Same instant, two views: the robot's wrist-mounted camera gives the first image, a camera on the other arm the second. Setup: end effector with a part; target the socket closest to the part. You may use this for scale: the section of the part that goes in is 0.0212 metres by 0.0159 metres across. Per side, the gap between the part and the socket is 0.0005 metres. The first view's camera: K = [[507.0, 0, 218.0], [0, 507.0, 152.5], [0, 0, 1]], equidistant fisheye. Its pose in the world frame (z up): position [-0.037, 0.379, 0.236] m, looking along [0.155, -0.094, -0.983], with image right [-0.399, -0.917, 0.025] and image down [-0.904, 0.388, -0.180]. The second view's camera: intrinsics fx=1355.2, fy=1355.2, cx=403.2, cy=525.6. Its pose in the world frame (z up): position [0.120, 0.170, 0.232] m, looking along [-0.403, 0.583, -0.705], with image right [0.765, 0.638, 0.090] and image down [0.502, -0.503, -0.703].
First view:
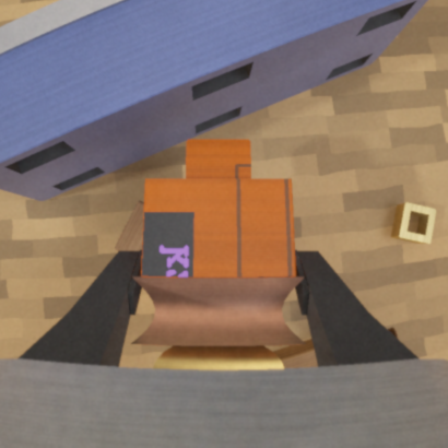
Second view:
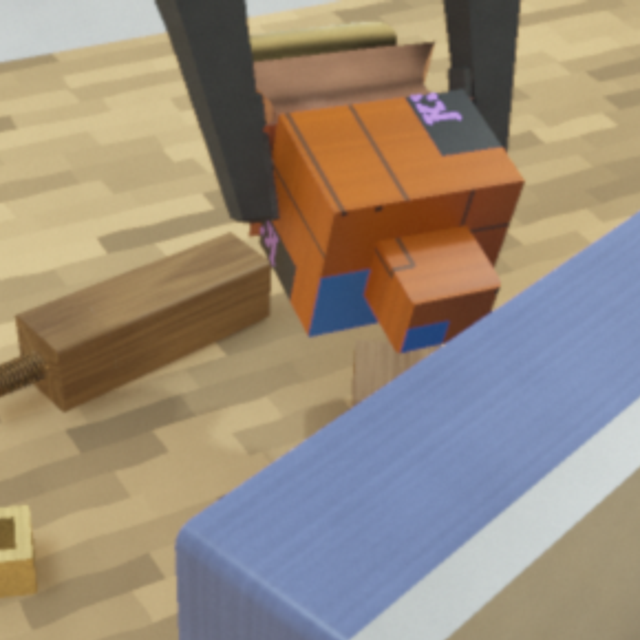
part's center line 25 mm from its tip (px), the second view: (400,236)
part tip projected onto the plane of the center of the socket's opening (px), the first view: (196,97)
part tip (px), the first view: (218,148)
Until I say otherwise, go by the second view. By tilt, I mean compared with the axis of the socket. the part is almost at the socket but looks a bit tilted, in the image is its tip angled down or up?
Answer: its tip is angled down.
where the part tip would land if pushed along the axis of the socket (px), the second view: (525,363)
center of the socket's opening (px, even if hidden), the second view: (501,358)
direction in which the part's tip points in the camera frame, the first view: [0.00, -0.93, 0.38]
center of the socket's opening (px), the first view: (222,81)
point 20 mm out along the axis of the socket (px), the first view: (246,134)
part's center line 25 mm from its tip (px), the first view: (218,218)
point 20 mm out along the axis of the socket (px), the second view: (422,313)
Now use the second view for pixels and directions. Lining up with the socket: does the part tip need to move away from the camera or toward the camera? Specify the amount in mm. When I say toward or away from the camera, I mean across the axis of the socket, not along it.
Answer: toward, 11.6 mm
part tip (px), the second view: (450,320)
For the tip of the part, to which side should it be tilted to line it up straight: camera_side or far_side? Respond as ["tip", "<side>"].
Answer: ["tip", "far_side"]
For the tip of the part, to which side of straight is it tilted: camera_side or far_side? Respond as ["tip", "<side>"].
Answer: ["tip", "camera_side"]
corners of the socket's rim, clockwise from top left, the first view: (191,86), (253,61), (249,77), (192,100)
